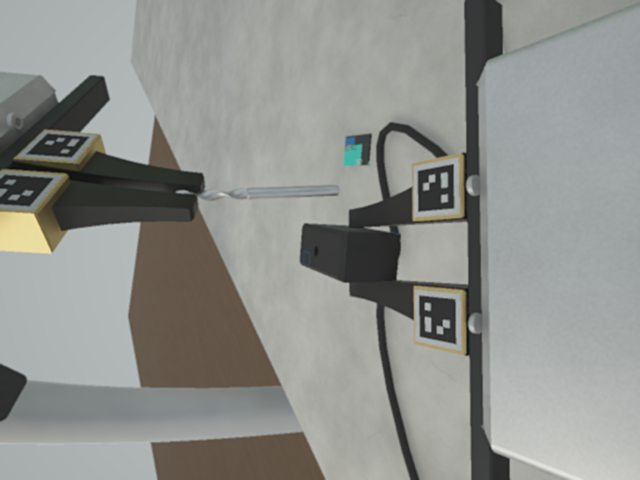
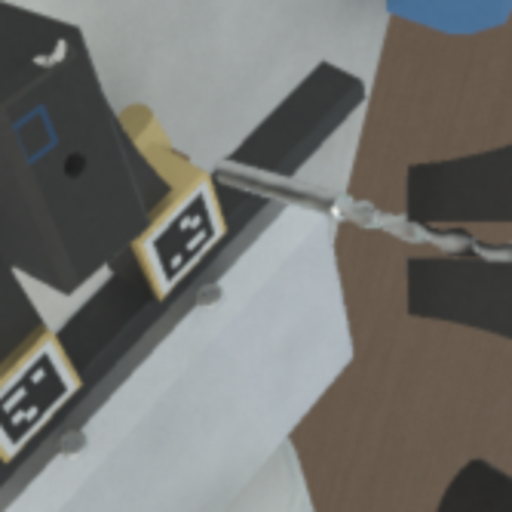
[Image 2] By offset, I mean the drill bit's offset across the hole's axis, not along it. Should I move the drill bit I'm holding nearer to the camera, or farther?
I should move it nearer.

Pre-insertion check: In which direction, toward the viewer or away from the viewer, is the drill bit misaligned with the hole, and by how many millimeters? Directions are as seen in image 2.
Away from the viewer, 25.5 mm

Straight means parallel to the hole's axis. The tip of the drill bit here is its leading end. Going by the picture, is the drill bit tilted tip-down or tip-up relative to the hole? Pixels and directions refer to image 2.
tip-down

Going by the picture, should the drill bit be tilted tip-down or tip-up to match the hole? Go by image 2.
tip-up

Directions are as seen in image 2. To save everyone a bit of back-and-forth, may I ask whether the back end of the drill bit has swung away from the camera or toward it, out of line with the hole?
Toward

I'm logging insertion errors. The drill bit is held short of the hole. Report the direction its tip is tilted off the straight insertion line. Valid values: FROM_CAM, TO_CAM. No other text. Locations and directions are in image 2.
FROM_CAM

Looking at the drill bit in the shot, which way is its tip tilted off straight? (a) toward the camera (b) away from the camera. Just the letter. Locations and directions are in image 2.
b
